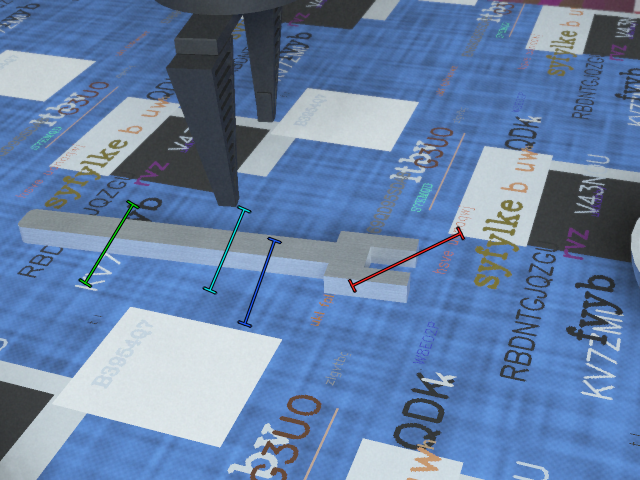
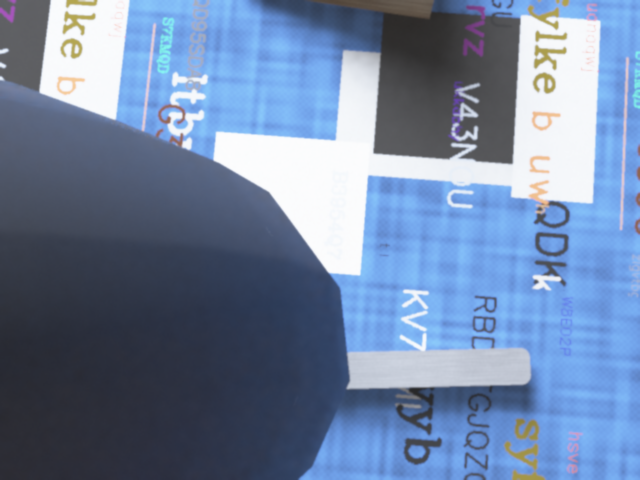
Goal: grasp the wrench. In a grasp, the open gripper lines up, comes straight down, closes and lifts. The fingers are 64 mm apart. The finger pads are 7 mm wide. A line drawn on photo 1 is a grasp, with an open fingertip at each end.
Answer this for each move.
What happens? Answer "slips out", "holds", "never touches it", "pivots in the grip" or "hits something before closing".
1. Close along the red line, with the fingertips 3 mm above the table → hits something before closing
